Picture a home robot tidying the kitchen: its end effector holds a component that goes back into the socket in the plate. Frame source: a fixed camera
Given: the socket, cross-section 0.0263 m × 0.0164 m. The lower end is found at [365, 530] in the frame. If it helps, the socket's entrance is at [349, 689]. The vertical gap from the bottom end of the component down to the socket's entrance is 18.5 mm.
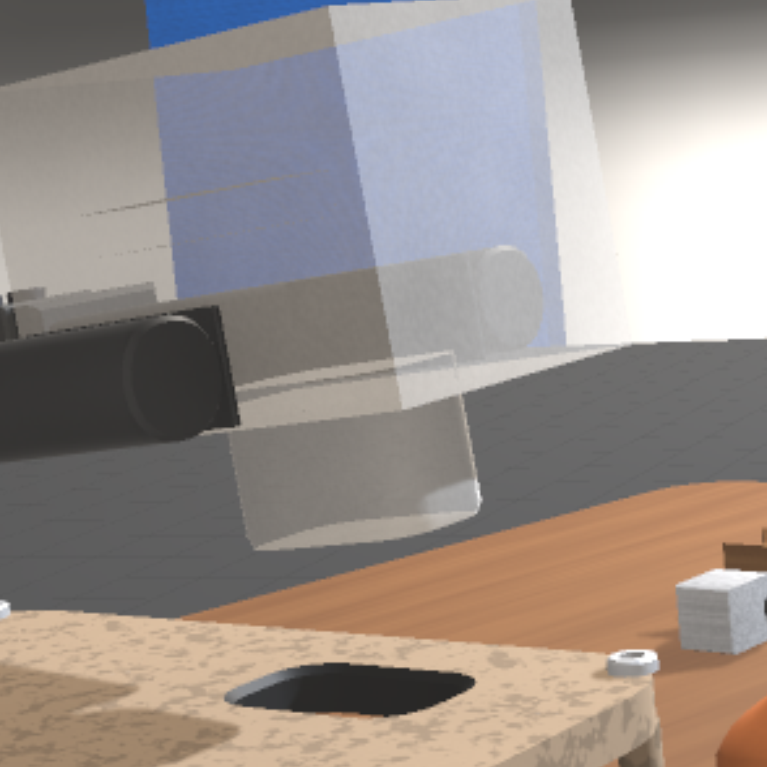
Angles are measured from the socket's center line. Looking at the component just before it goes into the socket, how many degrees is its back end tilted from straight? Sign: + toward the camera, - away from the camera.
-4°
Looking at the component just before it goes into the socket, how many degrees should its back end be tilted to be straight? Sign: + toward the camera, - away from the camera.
+4°
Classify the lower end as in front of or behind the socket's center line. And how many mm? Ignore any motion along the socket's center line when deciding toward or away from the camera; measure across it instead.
in front, 4.4 mm
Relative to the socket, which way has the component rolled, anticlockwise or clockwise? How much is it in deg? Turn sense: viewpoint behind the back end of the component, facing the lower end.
0°
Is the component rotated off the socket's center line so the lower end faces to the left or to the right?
right
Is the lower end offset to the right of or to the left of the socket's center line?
right
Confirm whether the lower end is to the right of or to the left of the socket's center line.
right
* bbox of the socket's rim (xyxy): [232, 665, 465, 715]
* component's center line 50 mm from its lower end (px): [281, 79]
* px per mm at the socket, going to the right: 9.0
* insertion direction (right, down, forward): [0.09, 0.99, 0.11]
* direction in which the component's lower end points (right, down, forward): [0.18, 0.98, 0.05]
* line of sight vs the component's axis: 83°
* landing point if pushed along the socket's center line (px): [382, 695]
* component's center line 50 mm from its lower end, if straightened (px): [320, 73]
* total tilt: 6°
